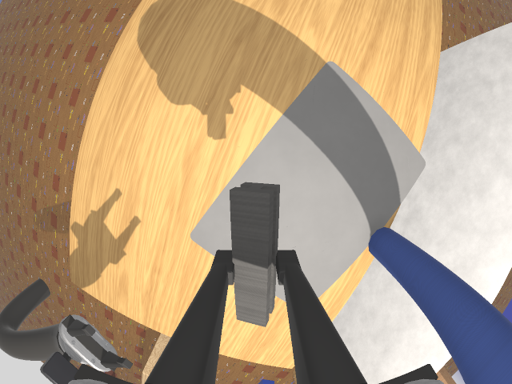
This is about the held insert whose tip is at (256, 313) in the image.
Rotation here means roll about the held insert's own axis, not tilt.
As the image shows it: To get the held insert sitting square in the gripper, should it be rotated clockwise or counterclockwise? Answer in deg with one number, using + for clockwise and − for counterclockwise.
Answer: -20

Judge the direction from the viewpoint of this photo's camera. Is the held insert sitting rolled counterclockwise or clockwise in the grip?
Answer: clockwise
